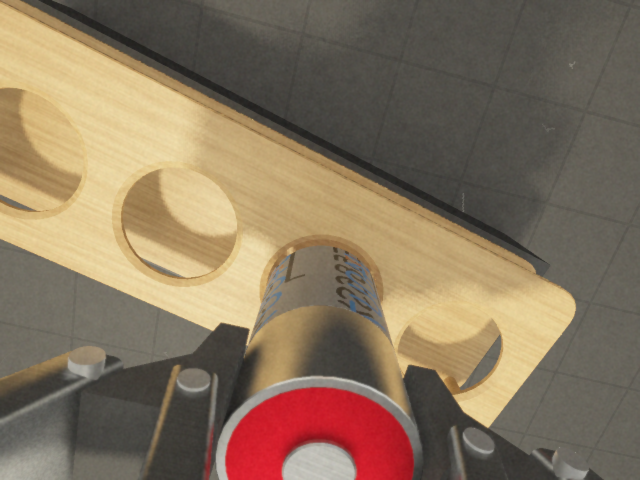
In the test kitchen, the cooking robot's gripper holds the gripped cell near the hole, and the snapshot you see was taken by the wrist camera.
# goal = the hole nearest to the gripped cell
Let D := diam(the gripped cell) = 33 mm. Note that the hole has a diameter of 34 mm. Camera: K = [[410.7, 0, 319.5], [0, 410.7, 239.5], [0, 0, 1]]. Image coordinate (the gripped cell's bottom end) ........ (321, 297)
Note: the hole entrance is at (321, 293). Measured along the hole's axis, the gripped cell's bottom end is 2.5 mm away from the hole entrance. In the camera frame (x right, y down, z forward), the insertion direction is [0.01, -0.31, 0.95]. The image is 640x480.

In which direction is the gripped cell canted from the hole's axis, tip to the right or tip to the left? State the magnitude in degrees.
0 deg
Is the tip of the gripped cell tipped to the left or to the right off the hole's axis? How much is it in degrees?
0 deg
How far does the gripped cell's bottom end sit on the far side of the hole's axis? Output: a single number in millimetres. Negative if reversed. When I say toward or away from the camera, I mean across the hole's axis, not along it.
0
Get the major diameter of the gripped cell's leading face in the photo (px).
110
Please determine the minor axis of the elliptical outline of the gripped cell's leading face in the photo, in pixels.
100
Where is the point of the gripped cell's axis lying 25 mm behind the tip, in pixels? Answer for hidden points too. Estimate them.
(320, 342)
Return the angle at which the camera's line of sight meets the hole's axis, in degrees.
25
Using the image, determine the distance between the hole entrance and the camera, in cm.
12.6 cm
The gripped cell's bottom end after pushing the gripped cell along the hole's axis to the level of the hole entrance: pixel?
(321, 293)
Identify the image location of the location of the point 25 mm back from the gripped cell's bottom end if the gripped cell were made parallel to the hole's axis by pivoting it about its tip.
(320, 343)
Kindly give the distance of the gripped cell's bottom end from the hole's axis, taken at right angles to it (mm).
0
